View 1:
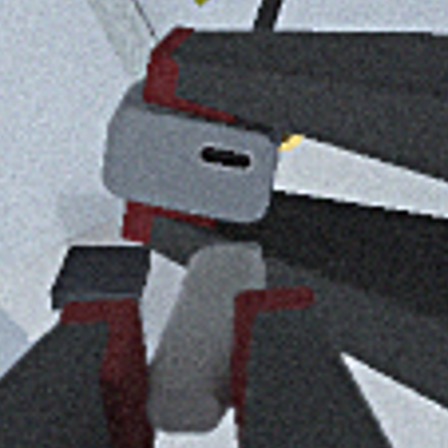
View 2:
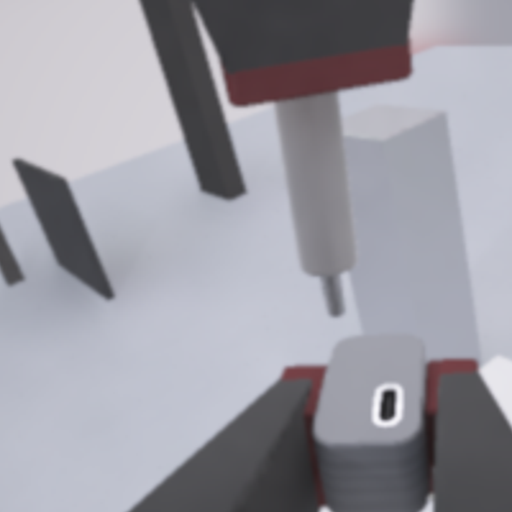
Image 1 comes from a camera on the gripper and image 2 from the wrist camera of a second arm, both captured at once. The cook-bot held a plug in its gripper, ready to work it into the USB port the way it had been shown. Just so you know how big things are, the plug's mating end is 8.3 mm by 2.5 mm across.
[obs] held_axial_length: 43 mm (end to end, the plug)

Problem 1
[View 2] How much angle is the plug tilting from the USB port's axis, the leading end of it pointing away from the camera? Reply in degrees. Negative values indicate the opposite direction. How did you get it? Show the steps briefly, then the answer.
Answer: If it were straight, the plug would be seen about 60° from end-on
It's seen about 63° from end-on
Its back end leans 63 - 60 = 3° farther from the camera, so its leading end points closer to the camera
Answer: -3

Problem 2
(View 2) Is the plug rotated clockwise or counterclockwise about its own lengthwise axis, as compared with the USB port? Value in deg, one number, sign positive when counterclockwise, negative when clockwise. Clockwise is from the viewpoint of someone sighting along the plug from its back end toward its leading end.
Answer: +16

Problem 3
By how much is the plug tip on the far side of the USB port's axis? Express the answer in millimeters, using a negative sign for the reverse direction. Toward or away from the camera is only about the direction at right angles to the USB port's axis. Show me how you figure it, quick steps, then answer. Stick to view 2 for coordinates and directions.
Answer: View 2: leading end at (334, 304), USB port at (388, 404)
View 1: leading end at (234, 248), USB port at (225, 158)
Let g be the gap along the axis, d the offset away from view 2's camera, and s the offset to the right in view 2
s ≈ -6.0 mm
In view 2 it looks 14.8 mm out along the axis: 0.78 g + 0.63 d + 0.02 s = 14.8
In view 1 it looks 4.6 mm across the axis (right is positive): -0.98 d - 0.22 s = 4.6
Solving: g = 21.8 mm, d = -3.3 mm
Answer: -3.3

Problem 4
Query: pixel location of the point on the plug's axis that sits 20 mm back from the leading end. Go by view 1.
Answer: (214, 313)

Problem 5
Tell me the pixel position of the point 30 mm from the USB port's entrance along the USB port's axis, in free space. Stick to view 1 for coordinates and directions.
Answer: (206, 235)

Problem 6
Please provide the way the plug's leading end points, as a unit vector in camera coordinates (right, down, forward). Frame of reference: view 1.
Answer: [0.18, -0.35, 0.92]

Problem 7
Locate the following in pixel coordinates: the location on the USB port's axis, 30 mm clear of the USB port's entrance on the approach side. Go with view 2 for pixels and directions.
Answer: (367, 238)

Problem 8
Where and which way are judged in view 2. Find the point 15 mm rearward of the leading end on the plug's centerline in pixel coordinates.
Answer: (320, 205)

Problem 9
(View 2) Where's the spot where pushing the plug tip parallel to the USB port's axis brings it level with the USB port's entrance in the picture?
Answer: (352, 423)

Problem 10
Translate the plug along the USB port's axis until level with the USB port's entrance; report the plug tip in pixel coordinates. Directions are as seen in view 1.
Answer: (245, 190)

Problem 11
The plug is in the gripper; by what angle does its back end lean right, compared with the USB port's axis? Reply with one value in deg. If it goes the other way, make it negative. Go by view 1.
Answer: -3
